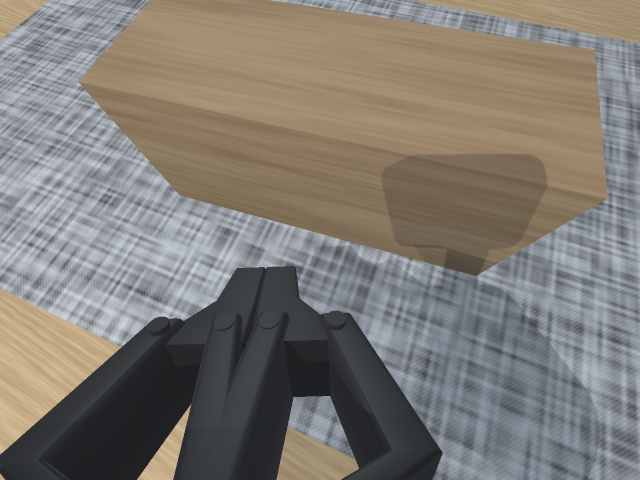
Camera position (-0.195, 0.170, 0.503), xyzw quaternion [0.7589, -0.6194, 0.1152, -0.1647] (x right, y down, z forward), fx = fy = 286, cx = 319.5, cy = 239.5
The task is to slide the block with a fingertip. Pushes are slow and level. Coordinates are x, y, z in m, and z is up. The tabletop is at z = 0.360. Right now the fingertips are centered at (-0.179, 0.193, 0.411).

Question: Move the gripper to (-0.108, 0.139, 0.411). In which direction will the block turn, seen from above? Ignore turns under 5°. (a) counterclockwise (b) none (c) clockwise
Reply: a

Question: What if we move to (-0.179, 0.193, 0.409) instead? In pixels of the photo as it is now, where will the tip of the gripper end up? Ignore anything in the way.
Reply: (271, 295)

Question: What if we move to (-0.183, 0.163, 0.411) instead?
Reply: (361, 326)

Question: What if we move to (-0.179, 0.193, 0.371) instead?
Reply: (287, 313)

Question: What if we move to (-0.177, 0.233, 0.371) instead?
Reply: (206, 290)

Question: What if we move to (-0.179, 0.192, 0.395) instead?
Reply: (280, 303)

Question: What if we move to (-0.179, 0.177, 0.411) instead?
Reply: (317, 303)

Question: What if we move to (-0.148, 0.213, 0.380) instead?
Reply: (260, 235)

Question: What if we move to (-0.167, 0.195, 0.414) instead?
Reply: (272, 254)
